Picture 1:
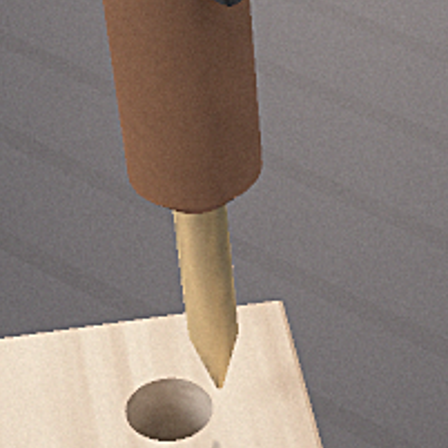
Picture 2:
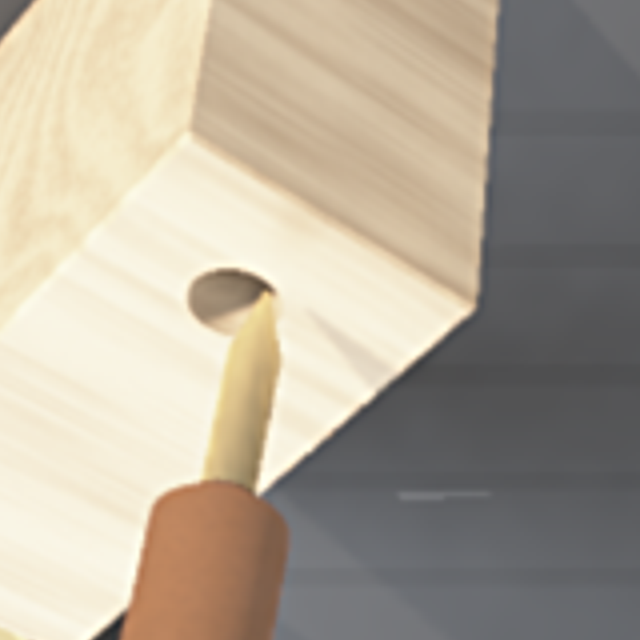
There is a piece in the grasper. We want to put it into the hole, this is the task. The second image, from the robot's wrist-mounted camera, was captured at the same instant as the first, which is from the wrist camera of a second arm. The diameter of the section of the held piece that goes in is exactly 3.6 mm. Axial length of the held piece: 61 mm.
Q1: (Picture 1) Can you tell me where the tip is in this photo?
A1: (219, 386)
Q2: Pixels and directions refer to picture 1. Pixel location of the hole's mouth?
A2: (169, 409)
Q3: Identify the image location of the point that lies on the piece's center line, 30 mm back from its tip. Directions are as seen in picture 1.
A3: (179, 30)
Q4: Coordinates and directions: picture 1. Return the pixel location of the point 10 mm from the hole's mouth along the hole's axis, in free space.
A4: (161, 309)
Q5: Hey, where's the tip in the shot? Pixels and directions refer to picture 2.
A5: (266, 295)
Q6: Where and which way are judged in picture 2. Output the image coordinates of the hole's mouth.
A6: (234, 303)
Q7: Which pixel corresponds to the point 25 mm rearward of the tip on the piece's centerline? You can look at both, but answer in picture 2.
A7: (206, 596)
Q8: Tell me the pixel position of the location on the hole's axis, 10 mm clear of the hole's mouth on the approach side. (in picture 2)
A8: (218, 414)
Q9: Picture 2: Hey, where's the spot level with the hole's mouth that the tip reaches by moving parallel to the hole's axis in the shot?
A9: (269, 274)
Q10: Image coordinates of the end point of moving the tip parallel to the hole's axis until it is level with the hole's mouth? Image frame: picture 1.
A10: (220, 404)
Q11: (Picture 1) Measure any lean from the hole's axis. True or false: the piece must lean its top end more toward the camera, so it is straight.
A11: True
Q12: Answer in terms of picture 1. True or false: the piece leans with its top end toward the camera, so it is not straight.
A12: False
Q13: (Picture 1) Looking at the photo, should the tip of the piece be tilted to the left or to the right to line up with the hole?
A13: To the left.
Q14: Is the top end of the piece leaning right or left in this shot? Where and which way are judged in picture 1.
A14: Left.
